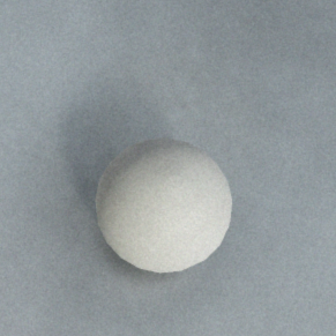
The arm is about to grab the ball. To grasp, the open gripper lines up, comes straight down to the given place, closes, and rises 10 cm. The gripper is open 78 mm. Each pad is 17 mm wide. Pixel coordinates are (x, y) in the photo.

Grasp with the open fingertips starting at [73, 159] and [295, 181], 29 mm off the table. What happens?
It's held firmly, and lifts cleanly.
